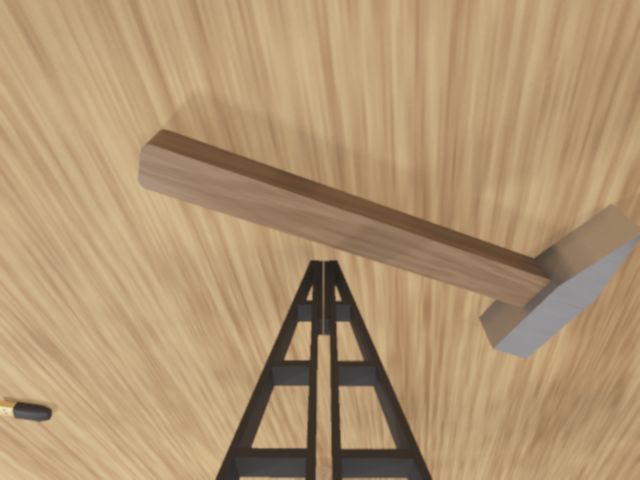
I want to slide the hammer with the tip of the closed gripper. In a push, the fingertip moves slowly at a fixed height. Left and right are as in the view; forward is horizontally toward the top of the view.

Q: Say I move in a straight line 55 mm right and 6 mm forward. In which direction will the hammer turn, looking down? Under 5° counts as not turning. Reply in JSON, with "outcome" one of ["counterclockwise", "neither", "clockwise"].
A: {"outcome": "clockwise"}

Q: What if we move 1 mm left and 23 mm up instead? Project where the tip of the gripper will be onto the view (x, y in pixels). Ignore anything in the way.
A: (322, 300)
